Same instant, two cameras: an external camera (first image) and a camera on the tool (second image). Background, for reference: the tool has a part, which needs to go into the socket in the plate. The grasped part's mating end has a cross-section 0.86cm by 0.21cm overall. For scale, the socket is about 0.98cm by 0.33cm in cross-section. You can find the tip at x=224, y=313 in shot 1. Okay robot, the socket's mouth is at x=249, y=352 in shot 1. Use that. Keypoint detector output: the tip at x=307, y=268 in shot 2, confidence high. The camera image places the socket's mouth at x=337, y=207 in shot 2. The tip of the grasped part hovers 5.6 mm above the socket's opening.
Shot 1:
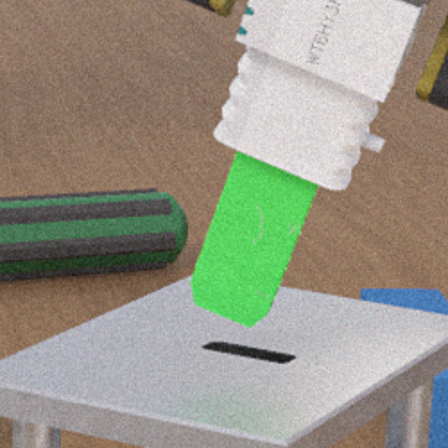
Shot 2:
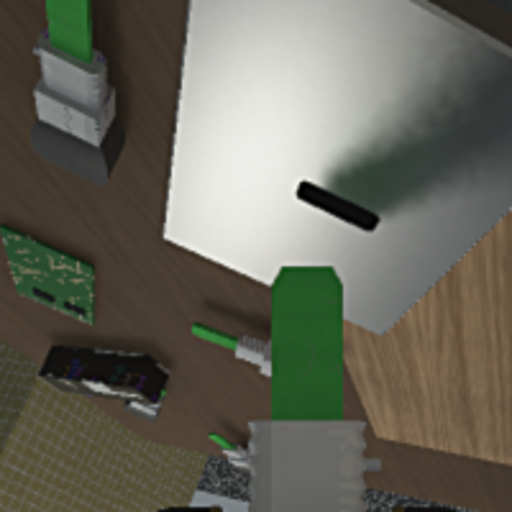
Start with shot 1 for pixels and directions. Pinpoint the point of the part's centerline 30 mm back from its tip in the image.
x=318, y=58

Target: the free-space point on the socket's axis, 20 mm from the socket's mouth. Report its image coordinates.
x=258, y=166

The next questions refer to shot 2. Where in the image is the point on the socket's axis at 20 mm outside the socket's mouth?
x=282, y=355

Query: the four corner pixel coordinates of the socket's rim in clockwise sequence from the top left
x=303, y=180, x=380, y=217, x=370, y=232, x=295, y=196

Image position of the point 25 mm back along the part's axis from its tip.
x=307, y=471

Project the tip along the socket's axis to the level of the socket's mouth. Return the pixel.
x=321, y=231

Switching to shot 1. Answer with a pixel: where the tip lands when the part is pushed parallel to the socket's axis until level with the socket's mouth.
x=221, y=364

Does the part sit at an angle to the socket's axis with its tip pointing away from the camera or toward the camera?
Away

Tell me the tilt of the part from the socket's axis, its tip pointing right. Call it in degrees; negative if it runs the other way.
-15

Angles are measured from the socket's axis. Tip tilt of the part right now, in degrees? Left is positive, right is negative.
+15°

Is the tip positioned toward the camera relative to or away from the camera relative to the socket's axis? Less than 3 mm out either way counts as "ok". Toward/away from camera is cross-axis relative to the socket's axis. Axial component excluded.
Toward

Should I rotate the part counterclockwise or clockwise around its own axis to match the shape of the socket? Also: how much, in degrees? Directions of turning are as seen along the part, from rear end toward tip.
Clockwise, 14°

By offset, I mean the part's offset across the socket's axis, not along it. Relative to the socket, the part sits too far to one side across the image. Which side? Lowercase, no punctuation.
left

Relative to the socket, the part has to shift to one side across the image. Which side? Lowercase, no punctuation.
right

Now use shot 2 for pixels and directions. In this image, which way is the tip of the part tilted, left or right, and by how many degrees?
Left, 20 degrees

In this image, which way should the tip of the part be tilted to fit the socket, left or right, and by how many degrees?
Right, 20 degrees

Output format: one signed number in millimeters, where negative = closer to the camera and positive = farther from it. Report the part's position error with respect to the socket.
5.7
